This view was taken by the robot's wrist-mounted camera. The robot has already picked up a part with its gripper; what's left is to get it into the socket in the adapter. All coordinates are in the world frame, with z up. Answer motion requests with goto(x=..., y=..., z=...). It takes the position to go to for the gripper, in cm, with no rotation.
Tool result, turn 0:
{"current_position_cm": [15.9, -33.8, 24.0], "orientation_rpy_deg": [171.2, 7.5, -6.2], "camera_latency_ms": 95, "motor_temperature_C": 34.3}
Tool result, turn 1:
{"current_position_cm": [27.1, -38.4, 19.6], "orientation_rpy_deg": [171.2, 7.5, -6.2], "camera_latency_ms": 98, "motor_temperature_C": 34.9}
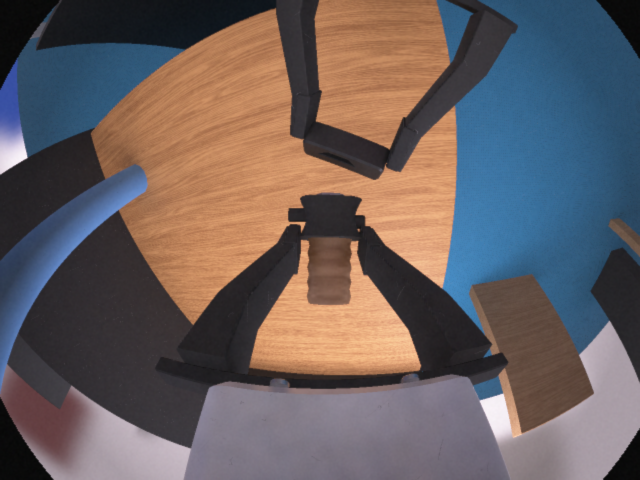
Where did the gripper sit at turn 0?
[15.9, -33.8, 24.0]
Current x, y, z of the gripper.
[27.1, -38.4, 19.6]
